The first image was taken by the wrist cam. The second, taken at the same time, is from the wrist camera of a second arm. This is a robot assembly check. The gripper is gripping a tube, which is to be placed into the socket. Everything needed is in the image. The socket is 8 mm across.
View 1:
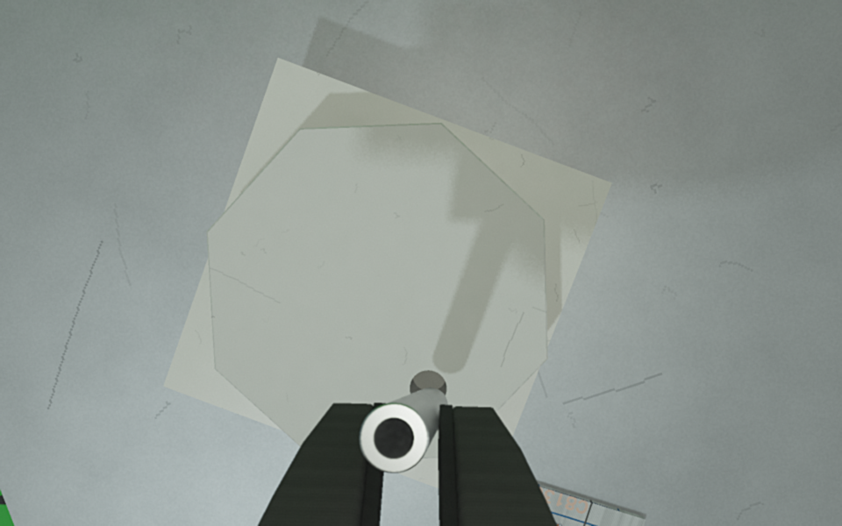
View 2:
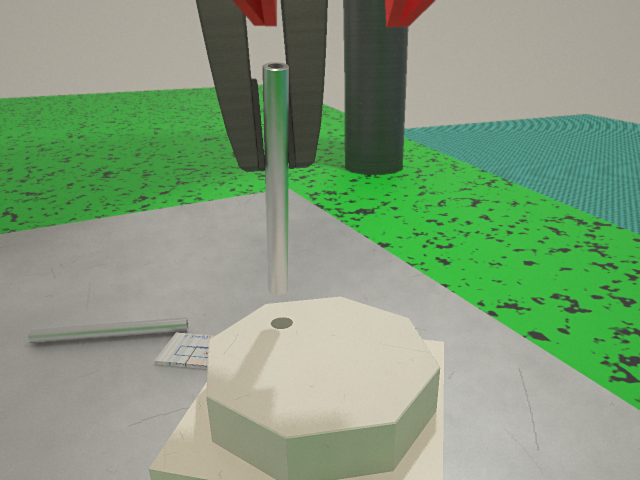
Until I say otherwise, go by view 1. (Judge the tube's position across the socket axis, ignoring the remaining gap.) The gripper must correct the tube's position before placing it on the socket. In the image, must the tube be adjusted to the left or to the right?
To the left
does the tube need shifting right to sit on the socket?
no
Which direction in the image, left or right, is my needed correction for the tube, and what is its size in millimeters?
Left, 0.7 mm
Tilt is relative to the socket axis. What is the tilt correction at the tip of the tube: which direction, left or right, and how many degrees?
Left, 2°
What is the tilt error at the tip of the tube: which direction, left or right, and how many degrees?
Right, 2°
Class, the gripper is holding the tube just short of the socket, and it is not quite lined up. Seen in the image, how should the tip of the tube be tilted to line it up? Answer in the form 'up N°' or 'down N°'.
up 12°
